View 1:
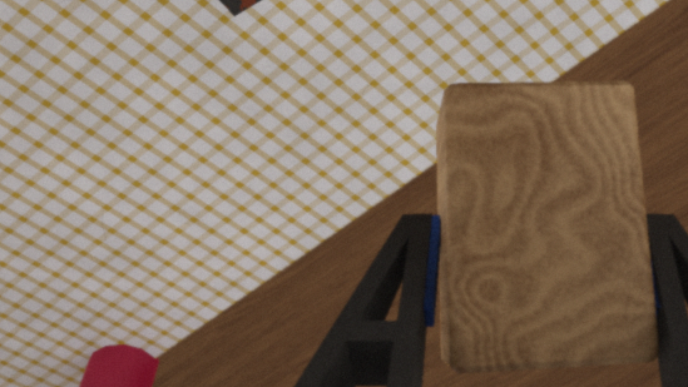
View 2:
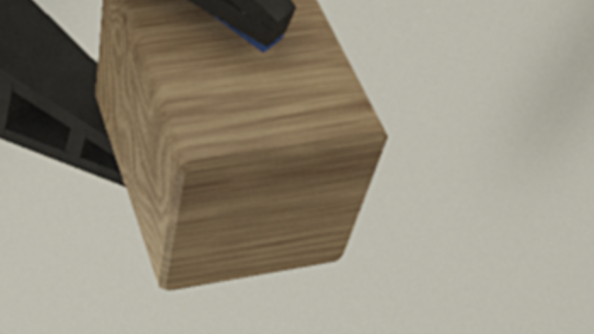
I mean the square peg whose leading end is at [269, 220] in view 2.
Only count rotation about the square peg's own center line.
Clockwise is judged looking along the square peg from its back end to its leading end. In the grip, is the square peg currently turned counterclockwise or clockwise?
Clockwise

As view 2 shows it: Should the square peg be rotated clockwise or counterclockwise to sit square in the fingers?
Clockwise

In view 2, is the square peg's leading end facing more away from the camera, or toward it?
Toward
